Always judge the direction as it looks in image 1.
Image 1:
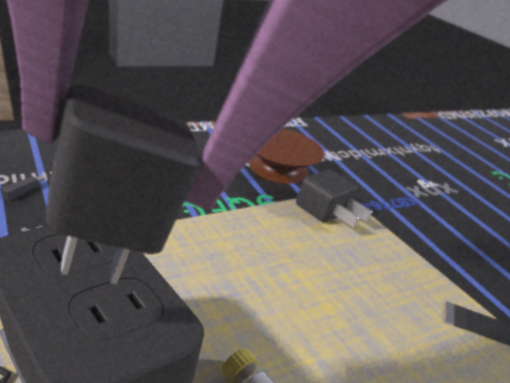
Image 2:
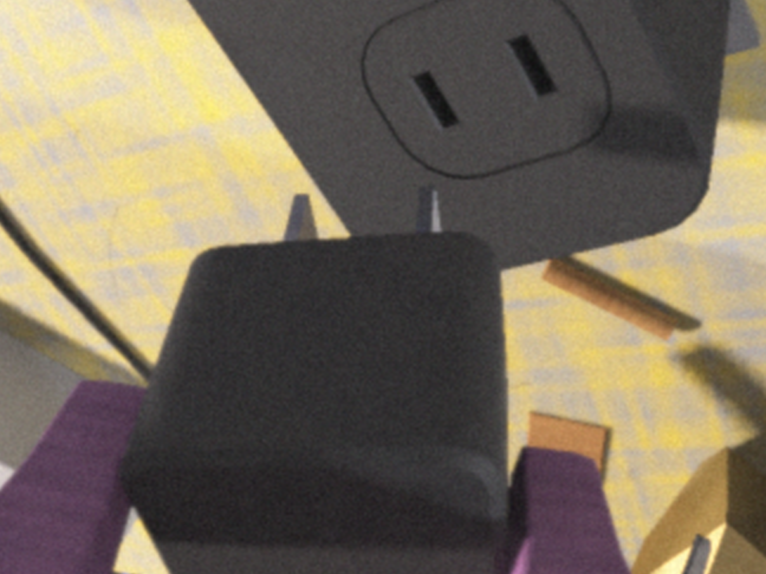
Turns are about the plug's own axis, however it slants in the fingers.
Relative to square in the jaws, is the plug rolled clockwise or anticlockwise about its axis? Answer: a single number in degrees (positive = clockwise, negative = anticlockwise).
-15

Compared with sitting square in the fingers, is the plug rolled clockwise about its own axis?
No
